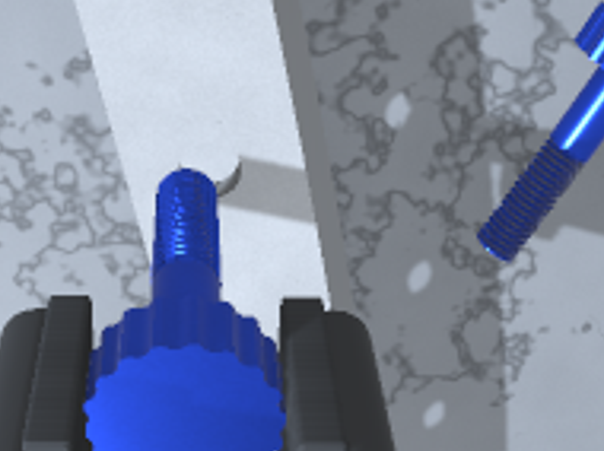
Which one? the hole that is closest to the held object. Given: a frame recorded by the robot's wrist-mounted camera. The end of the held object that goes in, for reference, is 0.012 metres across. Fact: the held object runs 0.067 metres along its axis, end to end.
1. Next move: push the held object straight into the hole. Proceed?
No. Move the held object 4.7 mm right. Then push it straight in.

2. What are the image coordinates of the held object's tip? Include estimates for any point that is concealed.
(186, 194)

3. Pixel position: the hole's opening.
(210, 170)

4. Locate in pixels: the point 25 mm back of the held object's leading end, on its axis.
(186, 264)

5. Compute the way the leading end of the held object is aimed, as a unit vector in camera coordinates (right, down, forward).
[0.04, -0.60, 0.80]

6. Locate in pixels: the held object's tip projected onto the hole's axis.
(211, 192)

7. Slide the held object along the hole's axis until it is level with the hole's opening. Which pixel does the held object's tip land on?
(186, 172)

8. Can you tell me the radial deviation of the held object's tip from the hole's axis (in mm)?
4.7
